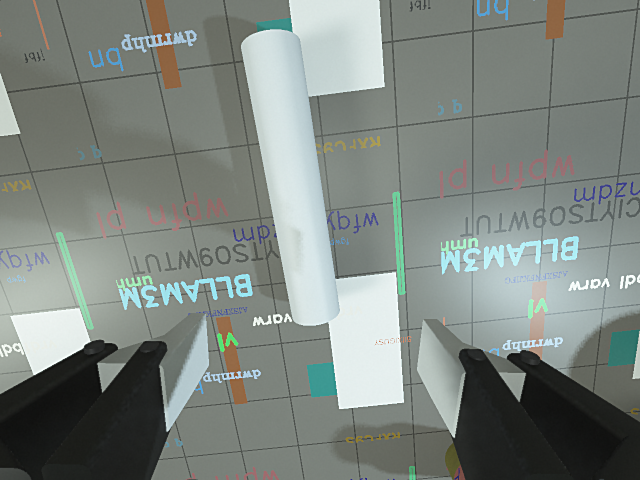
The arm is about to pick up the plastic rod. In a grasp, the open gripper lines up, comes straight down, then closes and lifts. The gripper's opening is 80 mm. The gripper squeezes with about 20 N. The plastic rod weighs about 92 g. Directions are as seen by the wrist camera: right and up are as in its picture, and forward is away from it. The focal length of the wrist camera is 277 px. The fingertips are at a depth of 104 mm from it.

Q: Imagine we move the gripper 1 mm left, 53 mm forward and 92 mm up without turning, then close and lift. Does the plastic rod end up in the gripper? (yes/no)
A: yes

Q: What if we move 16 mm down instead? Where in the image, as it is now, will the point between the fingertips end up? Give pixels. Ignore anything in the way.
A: (314, 386)

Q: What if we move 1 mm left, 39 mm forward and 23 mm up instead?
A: (314, 269)

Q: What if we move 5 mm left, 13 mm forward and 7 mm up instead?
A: (302, 315)

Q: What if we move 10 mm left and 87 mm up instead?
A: (287, 112)

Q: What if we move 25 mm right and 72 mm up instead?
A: (380, 152)

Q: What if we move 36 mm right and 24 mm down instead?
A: (408, 405)

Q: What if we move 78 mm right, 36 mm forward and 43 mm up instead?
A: (468, 230)

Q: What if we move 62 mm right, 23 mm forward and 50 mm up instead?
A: (449, 214)
